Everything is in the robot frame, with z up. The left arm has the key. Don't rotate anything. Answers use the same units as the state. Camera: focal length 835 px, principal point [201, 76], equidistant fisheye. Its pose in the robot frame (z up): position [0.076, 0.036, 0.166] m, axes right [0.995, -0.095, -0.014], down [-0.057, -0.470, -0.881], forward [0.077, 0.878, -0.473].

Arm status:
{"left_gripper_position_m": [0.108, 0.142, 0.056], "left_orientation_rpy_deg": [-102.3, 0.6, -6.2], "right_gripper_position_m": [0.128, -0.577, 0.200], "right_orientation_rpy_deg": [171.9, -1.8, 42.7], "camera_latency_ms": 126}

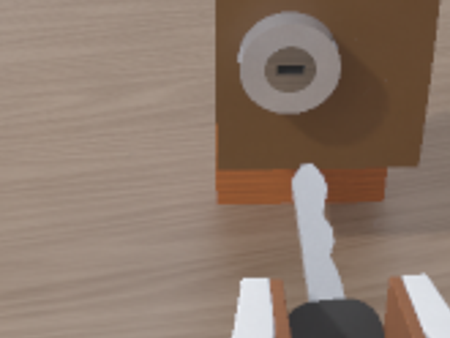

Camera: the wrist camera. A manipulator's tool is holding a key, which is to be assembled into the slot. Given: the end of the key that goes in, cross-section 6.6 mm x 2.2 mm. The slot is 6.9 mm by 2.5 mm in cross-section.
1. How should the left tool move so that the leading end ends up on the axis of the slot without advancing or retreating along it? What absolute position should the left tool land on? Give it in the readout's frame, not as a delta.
[0.108, 0.142, 0.056]
